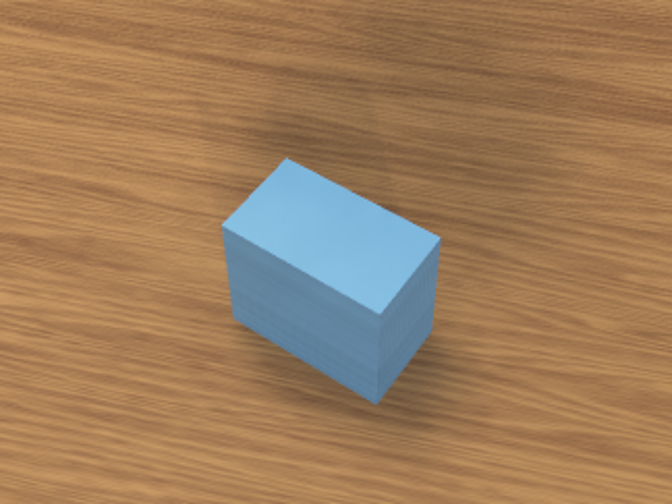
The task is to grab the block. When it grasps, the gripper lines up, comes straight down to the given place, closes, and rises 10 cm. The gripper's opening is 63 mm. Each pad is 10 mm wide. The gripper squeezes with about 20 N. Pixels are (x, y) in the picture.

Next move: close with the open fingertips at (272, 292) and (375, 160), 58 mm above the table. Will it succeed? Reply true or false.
false
